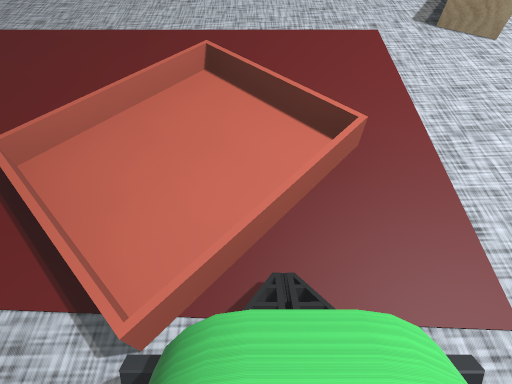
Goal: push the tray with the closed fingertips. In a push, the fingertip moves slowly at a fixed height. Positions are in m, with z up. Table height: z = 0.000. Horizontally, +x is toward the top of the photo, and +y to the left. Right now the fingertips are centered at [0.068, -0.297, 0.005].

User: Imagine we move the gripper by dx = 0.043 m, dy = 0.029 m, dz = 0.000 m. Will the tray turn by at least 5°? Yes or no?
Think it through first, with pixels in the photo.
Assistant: The push goes from [283, 284] to [224, 207].
In the photo, it goes mostly up.
The center of mass is at [186, 150].
The push's line passes through the center of mass.
Pushing up, through the center of mass, slides it with almost no turn.
Answer: No
